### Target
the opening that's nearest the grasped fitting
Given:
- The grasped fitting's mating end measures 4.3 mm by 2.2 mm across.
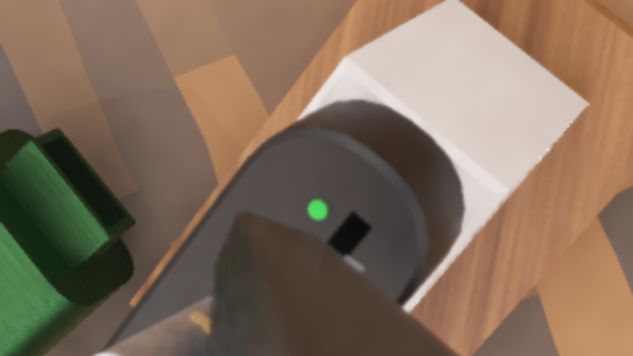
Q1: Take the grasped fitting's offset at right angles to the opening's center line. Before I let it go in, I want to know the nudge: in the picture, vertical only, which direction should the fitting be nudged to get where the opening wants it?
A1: Up

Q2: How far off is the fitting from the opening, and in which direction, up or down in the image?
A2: 2.3 mm down

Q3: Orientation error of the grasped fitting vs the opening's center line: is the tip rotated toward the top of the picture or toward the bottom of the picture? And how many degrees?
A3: Unclear from this view: probably between 1° up and 28° down. I'd look again from closer, or from another side.

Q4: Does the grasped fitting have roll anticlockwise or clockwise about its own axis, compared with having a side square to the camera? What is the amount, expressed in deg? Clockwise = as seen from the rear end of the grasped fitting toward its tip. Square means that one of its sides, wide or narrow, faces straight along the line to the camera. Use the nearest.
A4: Anticlockwise, 26°

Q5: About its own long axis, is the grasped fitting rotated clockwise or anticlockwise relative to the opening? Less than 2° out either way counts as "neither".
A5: Anticlockwise

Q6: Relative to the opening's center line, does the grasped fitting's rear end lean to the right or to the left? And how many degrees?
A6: Unclear from this view: somewhere between 9° left and 20° right. I'd look again from closer, or from another side.

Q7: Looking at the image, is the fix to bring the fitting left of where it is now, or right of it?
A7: The fix is to bring it left.
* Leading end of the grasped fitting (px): [347, 277]
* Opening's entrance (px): [349, 235]
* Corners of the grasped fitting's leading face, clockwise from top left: [348, 254], [365, 267], [346, 300], [328, 288]
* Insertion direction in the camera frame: [0.46, -0.16, 0.87]
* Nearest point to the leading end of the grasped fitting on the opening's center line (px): [328, 253]
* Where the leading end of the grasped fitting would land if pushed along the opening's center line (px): [367, 258]
